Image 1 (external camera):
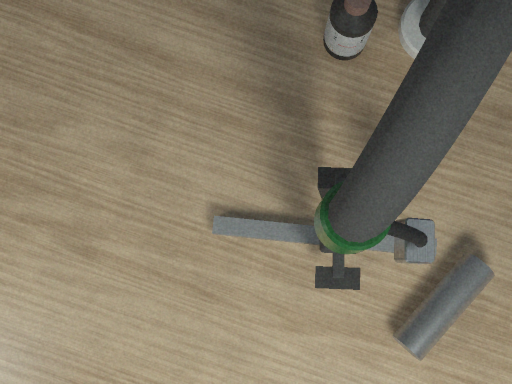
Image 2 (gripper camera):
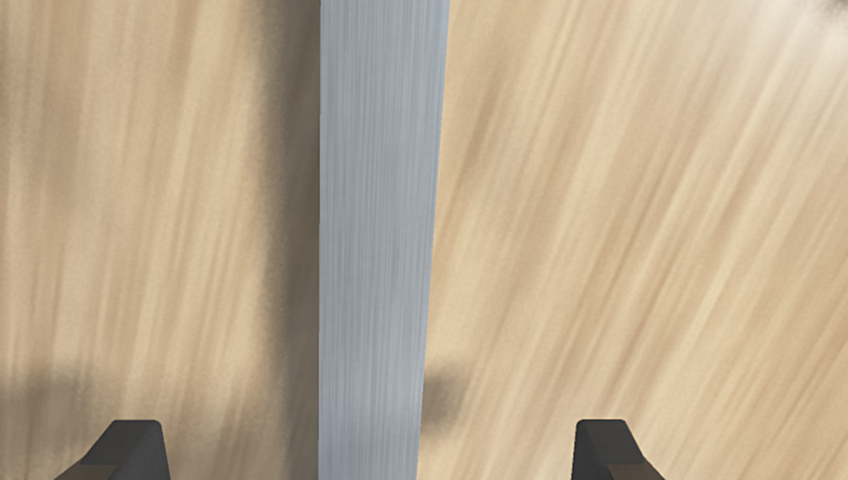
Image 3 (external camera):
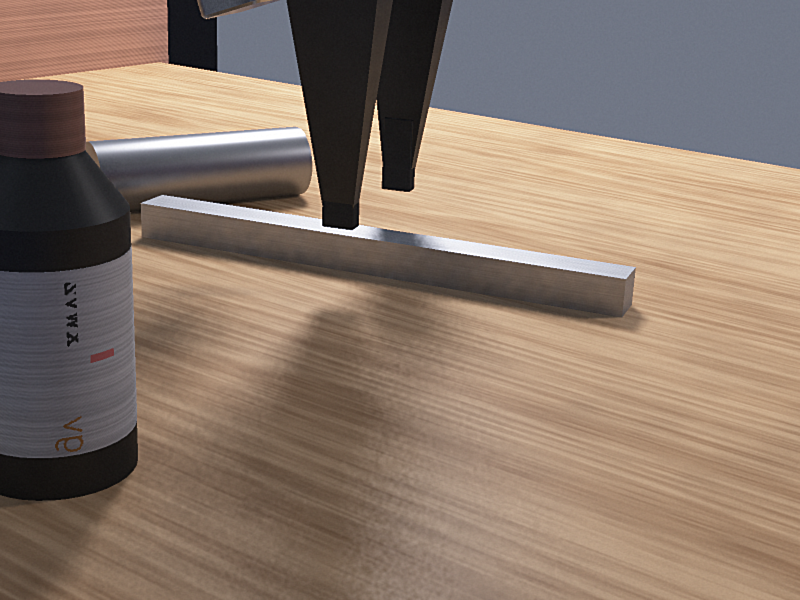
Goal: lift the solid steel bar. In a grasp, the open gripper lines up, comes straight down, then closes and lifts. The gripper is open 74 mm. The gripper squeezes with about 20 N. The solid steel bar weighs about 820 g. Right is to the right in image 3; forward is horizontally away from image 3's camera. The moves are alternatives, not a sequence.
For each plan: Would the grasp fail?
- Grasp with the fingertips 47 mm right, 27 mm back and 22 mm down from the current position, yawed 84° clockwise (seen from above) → Yes.
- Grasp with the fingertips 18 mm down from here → No.
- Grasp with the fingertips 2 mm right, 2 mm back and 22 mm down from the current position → No.
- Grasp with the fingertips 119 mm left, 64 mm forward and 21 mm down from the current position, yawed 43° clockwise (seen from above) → Yes.
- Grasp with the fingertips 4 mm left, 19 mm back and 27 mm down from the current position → No.
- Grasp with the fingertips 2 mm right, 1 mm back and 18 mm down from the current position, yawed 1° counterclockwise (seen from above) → No.
